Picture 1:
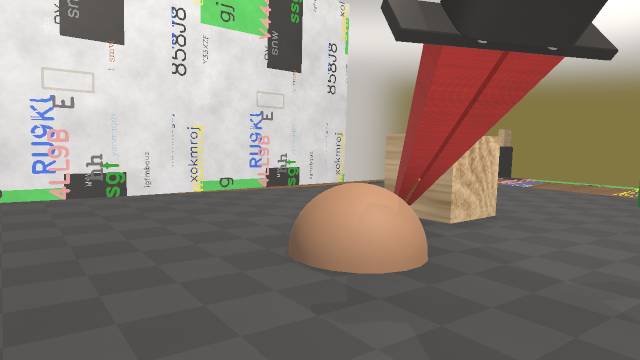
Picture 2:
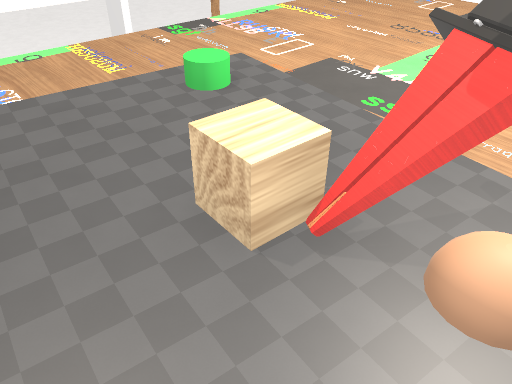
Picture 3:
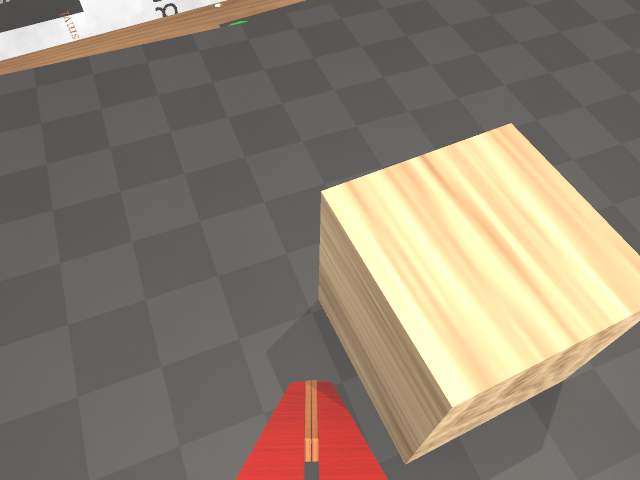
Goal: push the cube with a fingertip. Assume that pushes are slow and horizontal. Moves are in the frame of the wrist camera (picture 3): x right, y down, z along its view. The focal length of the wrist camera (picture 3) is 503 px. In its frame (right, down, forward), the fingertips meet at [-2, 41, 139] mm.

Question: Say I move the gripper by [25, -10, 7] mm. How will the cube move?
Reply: It slides along with almost no turn.

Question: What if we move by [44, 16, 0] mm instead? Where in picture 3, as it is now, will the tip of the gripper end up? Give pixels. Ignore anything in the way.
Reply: [470, 448]

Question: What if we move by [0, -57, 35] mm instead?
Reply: [312, 194]
